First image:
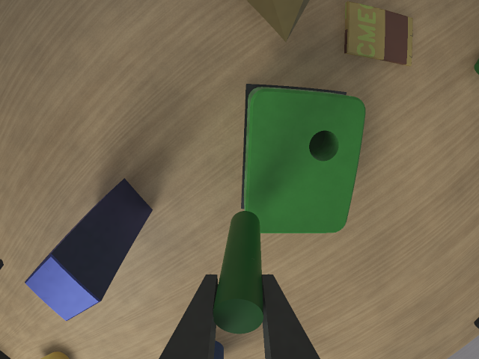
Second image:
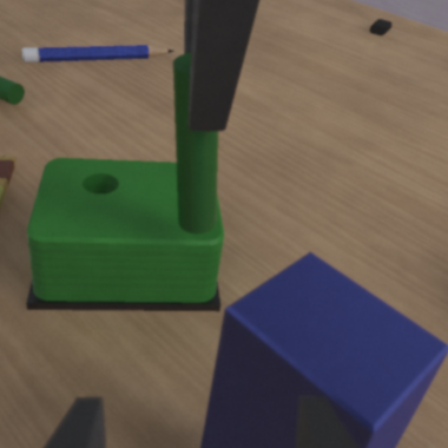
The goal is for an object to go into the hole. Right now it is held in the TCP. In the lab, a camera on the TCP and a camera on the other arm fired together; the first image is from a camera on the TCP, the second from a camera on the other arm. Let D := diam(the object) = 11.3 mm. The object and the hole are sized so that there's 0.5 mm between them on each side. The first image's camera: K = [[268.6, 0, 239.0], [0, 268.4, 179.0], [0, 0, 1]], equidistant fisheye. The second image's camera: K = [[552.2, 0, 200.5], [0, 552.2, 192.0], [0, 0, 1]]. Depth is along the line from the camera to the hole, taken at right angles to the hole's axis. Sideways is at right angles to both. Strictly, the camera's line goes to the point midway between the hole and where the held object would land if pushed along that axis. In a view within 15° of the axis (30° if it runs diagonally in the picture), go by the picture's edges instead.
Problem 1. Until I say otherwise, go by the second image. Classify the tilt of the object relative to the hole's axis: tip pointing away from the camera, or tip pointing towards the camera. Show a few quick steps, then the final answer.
If it were straight, the object would be seen about 52° from end-on
It's seen about 48° from end-on
Its tail end leans 52 - 48 = 4° towards the camera, so its tip points away from the camera
So: Away
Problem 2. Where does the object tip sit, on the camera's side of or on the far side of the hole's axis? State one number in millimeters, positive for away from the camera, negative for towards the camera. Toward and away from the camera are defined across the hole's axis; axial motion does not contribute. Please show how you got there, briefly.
The second image: tip at (197, 220), hole at (100, 183)
The first image: tip at (245, 224), hole at (324, 146)
Let g be the gap along the axis, d the offset away from the second image's camera, and s the offset to the right in the second image
s ≈ 31.0 mm
In the second image it looks -11.2 mm out along the axis: 0.82 g + 0.57 d - 0.06 s = -11.2
In the first image it looks 41.7 mm across the axis (down is positive): -0.53 d + 0.85 s = 41.7
Solving: g = 8.7 mm, d = -29.0 mm
So: -29.0
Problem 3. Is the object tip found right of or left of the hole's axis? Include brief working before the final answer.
Tip at (197, 220), hole at (100, 183)
Gap along the axis ≈ 8.6 mm
Pushed straight in, it lands at (194, 243)
Its miss has a component of 96.4 px right
Scale that way ≈ 3.12 px/mm
Offset = 96.4 / 3.12 = 30.9 mm
So: Right
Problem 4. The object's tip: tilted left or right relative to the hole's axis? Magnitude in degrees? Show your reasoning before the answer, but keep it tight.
Tip at (197, 220)
20 mm back along its center line: (197, 166)
If it were straight, that would be at (204, 163)
The difference has a component of 7.2 px left
At about 3.64 px/mm, that's 7.2 / 3.64 = 2.0 mm
Its tail end leans asin(2.0 / 20) = 6° that way, so its tip points right
So: Right, 6°
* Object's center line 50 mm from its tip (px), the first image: (237, 315)
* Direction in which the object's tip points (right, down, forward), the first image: [0.05, -0.26, 0.96]
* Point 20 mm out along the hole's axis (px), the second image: (100, 132)
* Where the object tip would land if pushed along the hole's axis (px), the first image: (244, 213)
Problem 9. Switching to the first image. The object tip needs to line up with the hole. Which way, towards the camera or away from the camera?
Towards
